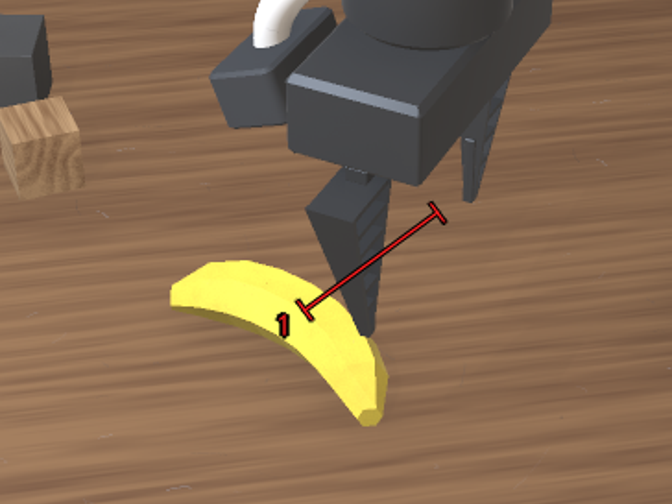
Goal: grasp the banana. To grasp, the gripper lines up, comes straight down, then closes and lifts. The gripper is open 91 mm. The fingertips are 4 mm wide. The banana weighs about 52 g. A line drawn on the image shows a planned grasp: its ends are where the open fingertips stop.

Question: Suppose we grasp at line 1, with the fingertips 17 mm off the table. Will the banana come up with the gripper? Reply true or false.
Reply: false
